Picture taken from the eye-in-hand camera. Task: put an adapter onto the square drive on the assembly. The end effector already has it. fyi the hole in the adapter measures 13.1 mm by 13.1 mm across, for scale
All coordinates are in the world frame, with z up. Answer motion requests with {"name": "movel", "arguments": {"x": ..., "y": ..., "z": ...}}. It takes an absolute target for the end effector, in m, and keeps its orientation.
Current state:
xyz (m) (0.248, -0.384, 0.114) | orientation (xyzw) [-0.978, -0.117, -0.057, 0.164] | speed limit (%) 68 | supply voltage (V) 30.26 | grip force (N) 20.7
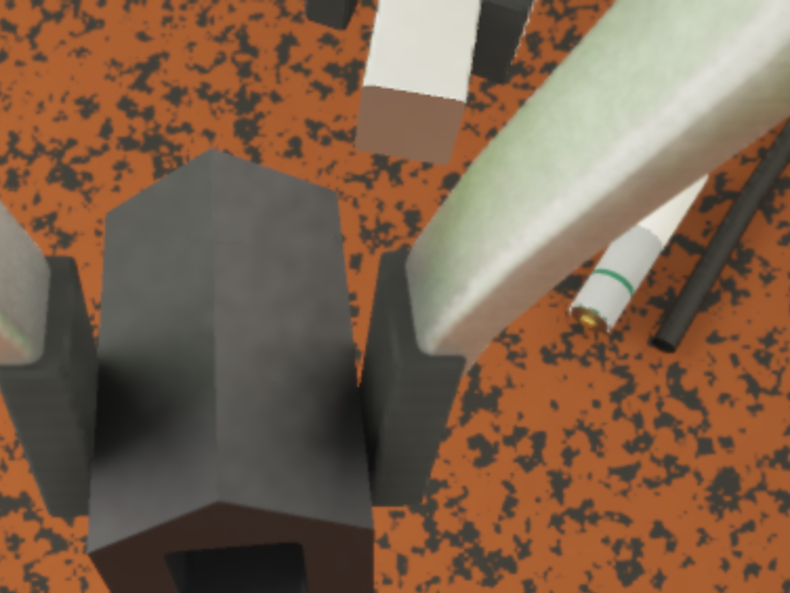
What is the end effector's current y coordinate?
-0.384 m

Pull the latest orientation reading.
[-0.978, -0.117, -0.057, 0.164]
